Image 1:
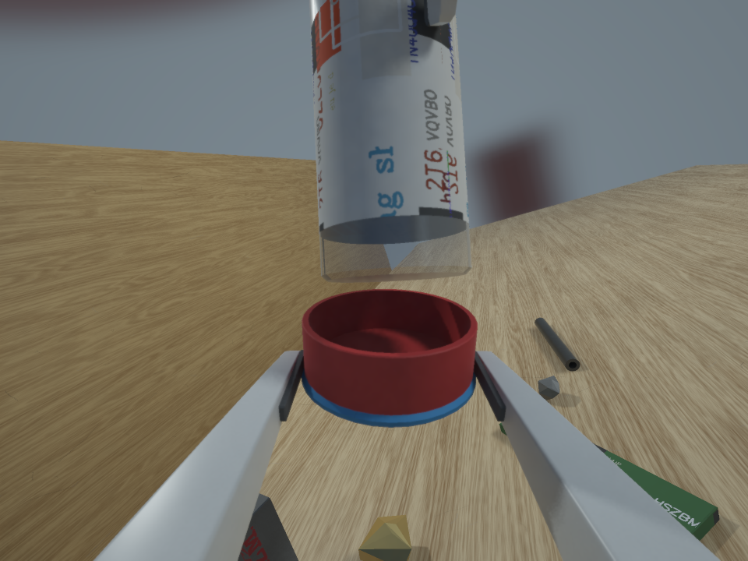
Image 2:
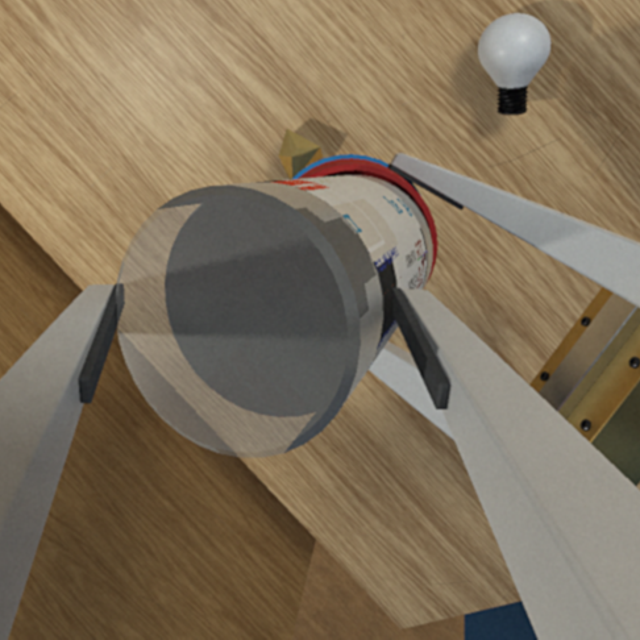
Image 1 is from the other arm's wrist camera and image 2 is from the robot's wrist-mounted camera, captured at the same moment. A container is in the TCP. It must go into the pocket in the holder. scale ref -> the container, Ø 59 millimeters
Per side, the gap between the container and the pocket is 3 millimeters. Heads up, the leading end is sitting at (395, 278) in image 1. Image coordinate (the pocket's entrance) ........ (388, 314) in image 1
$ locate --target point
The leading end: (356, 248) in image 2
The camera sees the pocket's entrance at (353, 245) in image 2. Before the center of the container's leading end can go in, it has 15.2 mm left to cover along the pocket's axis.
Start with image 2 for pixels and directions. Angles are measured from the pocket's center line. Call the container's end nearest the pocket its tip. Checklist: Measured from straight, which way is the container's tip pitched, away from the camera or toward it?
The tip is pitched 12° away from the camera.
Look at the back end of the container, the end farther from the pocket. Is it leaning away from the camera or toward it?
Toward it
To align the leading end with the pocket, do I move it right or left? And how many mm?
1 mm left
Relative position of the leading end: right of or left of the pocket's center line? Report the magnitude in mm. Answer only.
1 mm right
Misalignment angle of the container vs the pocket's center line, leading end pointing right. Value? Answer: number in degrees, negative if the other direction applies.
15
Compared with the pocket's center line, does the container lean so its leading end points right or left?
Right
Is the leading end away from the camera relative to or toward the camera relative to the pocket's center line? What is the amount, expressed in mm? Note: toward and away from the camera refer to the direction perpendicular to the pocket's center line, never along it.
3 mm toward
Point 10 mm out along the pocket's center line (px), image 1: (389, 291)
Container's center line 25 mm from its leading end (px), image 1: (392, 216)
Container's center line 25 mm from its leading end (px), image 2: (340, 257)
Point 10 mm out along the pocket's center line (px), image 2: (355, 251)
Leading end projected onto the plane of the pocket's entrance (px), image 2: (353, 238)
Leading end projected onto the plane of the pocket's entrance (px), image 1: (394, 313)
